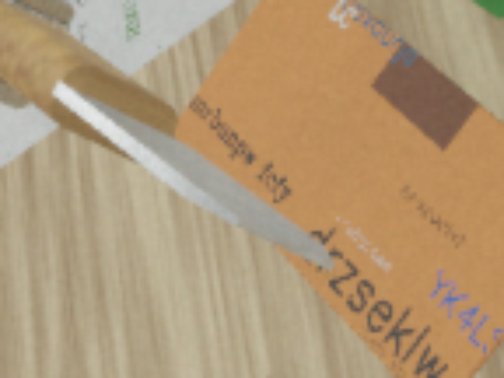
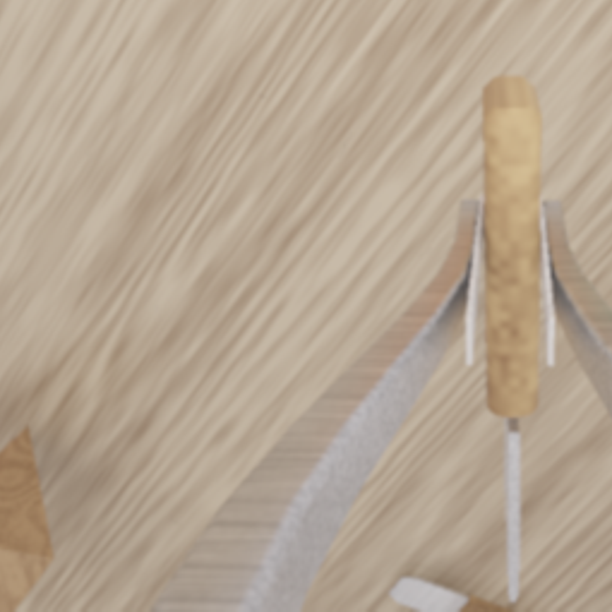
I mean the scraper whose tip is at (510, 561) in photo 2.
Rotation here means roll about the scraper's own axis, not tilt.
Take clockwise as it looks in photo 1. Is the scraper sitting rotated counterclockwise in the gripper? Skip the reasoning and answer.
no
